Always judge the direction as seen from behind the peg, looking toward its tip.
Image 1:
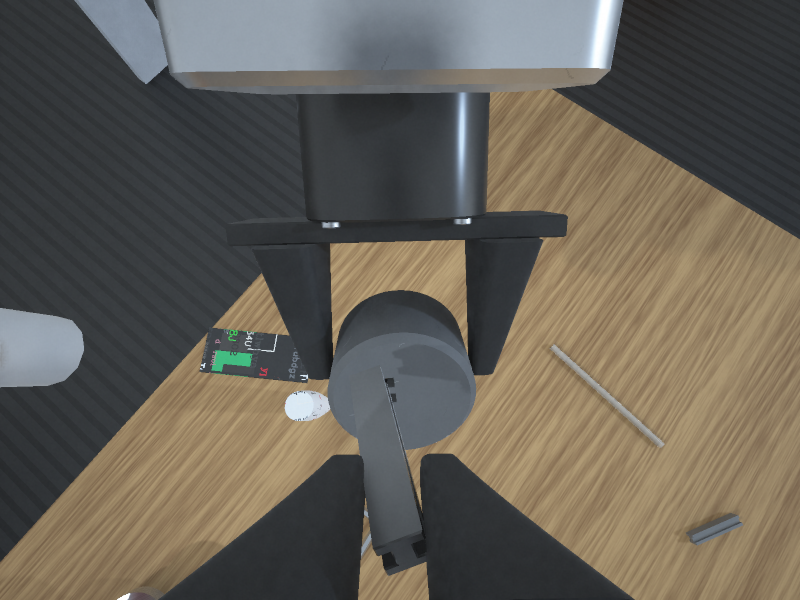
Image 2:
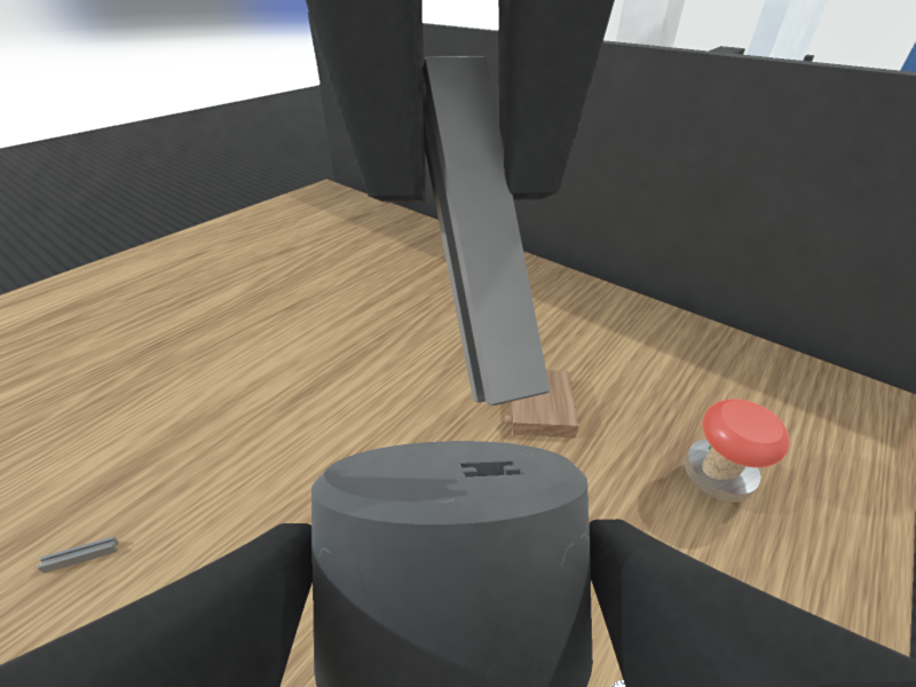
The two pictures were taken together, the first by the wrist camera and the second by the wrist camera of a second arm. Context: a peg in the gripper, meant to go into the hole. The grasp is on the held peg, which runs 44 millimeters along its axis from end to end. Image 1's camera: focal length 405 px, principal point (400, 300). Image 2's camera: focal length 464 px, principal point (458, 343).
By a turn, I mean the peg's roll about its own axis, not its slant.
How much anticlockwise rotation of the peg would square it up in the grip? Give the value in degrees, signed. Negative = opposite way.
-16.2
